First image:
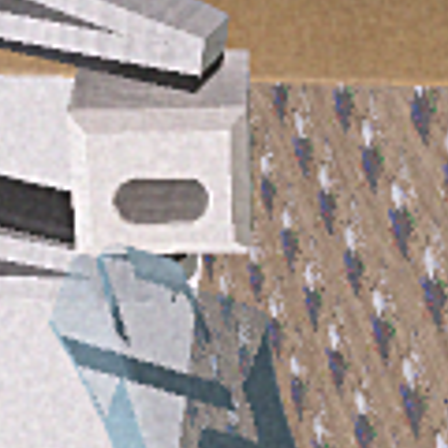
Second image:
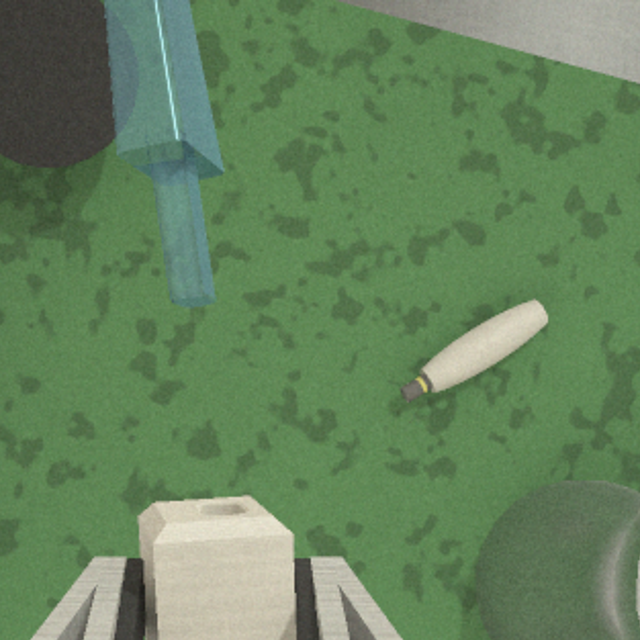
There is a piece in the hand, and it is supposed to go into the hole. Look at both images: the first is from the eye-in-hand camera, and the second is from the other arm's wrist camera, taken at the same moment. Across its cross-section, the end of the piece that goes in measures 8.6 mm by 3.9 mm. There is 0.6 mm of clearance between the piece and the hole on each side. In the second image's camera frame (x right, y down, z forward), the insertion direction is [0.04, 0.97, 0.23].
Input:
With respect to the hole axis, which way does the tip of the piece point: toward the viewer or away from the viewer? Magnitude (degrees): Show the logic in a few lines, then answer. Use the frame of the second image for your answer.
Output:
If it were straight, the piece would be seen about 90° from end-on
It's seen about 98° from end-on
Its rear end leans 98 - 90 = 8° away from the viewer, so its tip points toward the viewer
Answer: toward, 8 degrees
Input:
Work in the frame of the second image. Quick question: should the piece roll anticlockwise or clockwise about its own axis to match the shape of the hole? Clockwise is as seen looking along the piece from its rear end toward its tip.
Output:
anticlockwise
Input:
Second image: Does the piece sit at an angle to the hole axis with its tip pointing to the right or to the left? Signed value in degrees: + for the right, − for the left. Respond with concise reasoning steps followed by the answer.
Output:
Tip at (193, 302)
20 mm back along its center line: (167, 122)
If it were straight, that would be at (184, 114)
The difference has a component of 18.1 px to the left
At about 9.03 px/mm, that's 18.1 / 9.03 = 2.0 mm
Its rear end leans asin(2.0 / 20) = 6° that way, so its tip points to the right
Answer: 6
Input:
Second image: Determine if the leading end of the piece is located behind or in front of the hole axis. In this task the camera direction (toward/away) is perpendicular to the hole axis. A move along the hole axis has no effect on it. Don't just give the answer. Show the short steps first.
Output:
The second image: tip at (193, 302), hole at (222, 507)
The first image: tip at (140, 269), hole at (162, 201)
Let g be the gap along the axis, d the offset away from the second image's camera, and s the offset to the right in the second image
s ≈ -2.1 mm
In the second image it looks 23.4 mm out along the axis: 0.99 g + 0.17 d = 23.4
In the first image it looks -1.3 mm across the axis (right is positive): 1.0 d + 0.02 s = -1.3
Solving: g = 23.9 mm, d = -1.3 mm
Answer: in front
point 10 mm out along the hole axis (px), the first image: (158, 236)
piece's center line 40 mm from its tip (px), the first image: (196, 422)
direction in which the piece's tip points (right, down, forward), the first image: [-0.17, -0.40, 0.90]
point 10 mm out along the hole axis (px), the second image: (218, 423)
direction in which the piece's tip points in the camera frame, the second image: [0.15, 0.99, 0.08]
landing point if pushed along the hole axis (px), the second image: (204, 510)
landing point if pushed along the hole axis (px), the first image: (152, 180)
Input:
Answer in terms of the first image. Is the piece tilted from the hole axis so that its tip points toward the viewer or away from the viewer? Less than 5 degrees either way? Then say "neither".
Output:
away
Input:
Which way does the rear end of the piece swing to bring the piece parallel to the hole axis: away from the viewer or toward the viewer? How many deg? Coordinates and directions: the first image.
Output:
away, 6 degrees
